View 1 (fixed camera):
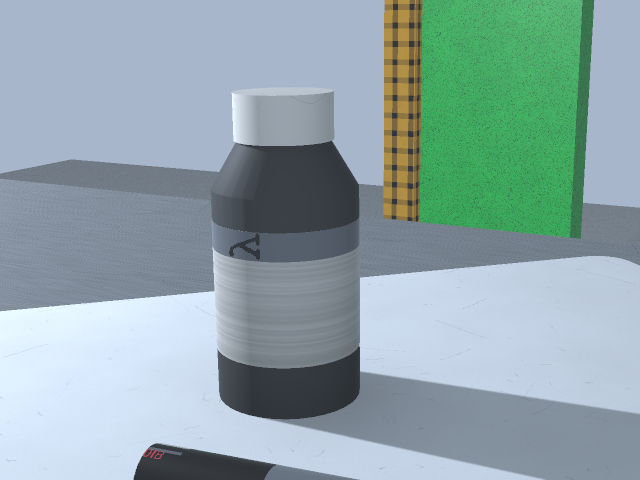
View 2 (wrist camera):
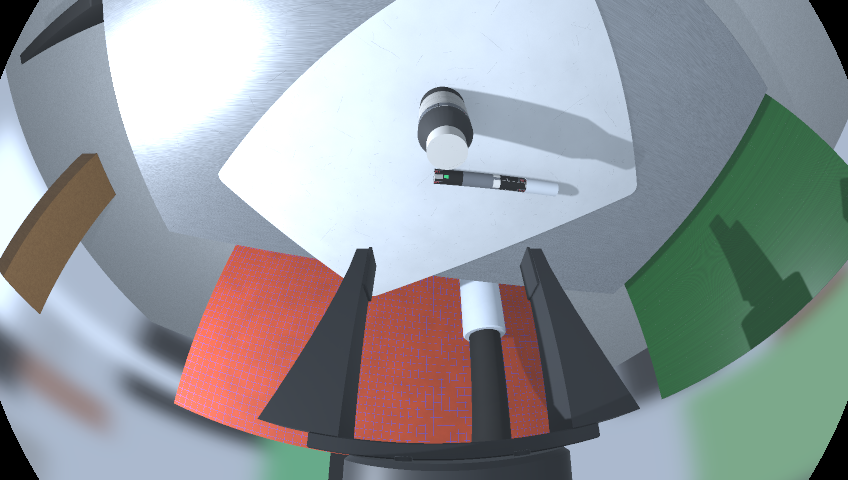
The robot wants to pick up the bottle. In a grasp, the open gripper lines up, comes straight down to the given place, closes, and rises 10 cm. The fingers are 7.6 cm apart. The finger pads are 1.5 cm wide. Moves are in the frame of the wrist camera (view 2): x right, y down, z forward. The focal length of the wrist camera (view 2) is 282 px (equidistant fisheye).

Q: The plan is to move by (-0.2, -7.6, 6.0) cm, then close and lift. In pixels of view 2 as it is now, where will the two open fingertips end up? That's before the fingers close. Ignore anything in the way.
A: (388, 148) and (490, 149)

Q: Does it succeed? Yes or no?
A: Yes

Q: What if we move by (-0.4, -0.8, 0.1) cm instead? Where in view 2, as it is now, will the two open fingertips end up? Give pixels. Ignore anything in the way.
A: (366, 240) and (514, 241)

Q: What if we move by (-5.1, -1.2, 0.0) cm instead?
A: (283, 232) and (423, 232)
